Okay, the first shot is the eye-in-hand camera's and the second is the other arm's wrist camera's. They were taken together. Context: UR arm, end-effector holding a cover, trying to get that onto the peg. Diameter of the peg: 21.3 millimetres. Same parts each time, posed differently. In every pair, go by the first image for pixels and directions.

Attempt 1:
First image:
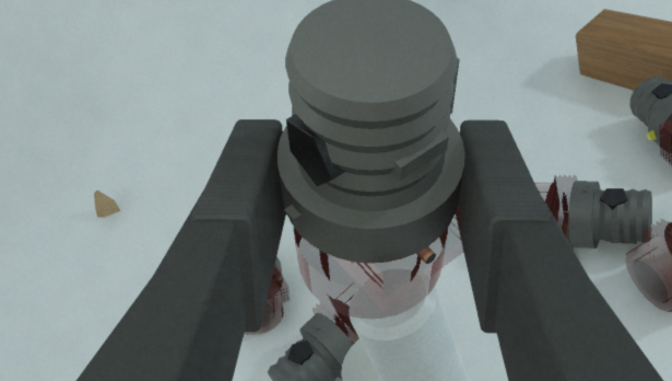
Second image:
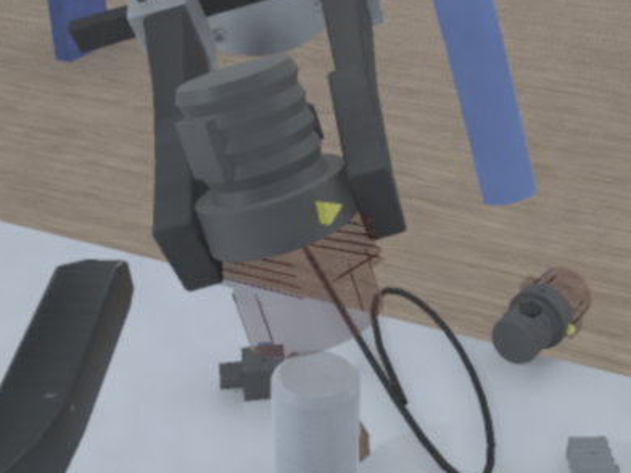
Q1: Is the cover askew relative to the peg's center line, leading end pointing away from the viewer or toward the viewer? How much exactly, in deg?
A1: Away, 16°
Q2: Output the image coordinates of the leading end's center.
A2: (370, 254)
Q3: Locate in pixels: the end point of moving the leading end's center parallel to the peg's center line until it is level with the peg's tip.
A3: (389, 296)
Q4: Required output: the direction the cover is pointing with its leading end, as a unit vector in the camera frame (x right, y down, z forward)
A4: [0.00, 0.60, 0.80]

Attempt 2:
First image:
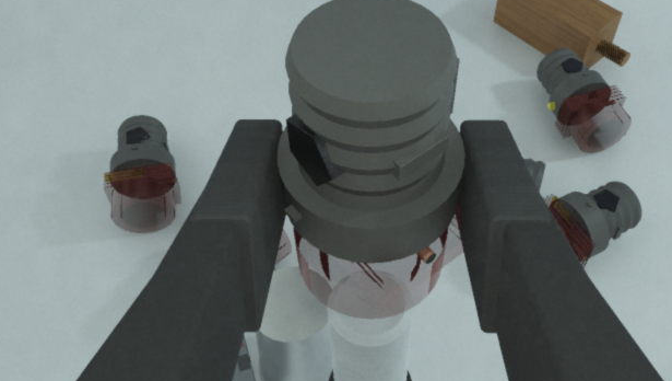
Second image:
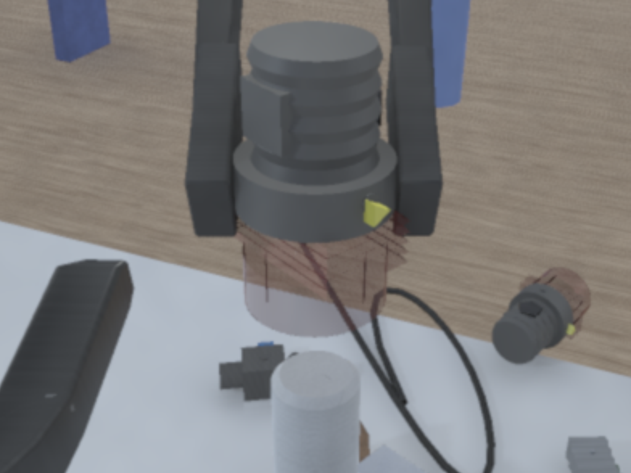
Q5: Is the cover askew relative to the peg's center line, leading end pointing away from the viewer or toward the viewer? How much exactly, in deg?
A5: 0°
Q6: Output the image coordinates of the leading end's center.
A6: (370, 254)
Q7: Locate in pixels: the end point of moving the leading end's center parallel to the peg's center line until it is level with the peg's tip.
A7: (370, 302)
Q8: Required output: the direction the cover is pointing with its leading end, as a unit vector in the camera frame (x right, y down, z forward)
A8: [0.00, 0.60, 0.80]
